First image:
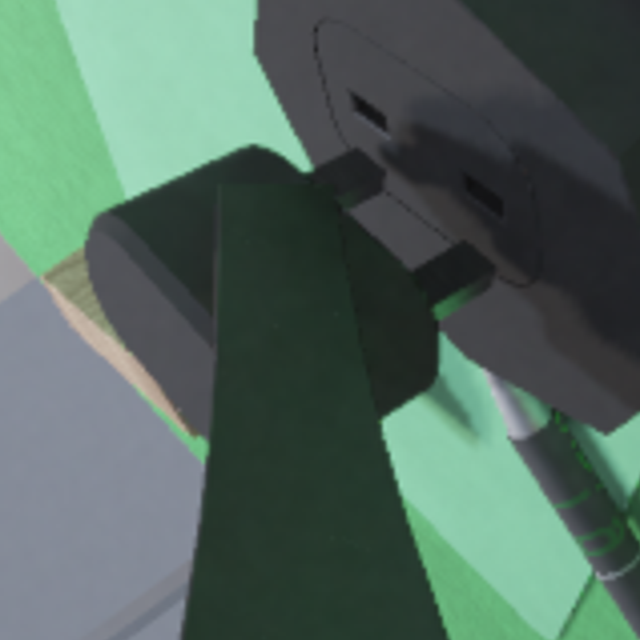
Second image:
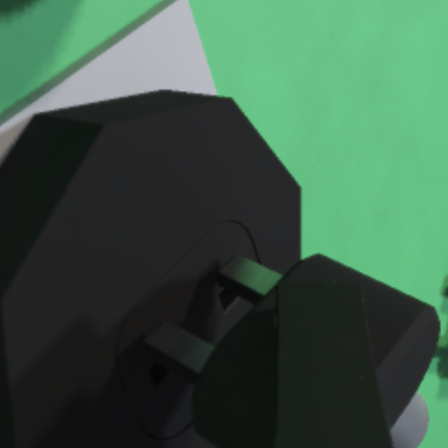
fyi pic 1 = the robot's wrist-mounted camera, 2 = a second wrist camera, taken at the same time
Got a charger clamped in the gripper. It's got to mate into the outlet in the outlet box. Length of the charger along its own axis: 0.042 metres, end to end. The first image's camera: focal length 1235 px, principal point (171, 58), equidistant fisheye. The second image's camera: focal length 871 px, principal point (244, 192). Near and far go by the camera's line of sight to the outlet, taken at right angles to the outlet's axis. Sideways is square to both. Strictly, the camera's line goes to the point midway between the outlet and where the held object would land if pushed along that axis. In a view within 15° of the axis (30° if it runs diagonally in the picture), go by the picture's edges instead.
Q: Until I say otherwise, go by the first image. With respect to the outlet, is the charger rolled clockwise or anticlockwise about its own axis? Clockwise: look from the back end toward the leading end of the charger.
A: Clockwise

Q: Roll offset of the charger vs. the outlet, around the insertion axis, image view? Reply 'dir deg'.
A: cw 5.1

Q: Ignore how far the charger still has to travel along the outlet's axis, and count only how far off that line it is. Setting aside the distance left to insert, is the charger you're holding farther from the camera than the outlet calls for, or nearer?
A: Farther

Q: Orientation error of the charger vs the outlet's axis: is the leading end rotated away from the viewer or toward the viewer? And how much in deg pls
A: 12.7° away

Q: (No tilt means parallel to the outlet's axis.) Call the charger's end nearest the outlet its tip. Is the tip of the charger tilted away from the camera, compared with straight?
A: Yes

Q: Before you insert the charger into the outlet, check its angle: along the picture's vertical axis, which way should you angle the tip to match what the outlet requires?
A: Up

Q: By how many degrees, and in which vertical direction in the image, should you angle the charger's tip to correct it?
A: 8.1° up
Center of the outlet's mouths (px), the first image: (423, 154)
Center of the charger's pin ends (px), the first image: (425, 213)
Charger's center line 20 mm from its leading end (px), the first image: (311, 276)
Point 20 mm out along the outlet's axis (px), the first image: (308, 243)
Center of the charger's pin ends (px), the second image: (191, 301)
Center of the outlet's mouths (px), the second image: (200, 328)
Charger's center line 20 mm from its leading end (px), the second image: (279, 348)
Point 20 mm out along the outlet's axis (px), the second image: (281, 356)
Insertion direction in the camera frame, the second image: [-0.78, -0.16, 0.61]
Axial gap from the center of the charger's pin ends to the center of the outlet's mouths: 2.4 mm
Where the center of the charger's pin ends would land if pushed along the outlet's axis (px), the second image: (181, 298)
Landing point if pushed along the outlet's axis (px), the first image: (437, 203)

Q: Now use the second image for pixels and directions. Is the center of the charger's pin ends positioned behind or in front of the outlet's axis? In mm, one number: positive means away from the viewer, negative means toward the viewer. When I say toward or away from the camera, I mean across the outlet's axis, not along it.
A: -8.3

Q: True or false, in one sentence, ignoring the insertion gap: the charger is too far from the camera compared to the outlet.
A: False, it is not too far from the camera.

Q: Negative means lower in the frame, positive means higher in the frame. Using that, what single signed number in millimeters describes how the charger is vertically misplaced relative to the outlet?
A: +4.5 mm

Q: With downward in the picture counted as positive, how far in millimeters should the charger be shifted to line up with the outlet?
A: +4.5 mm
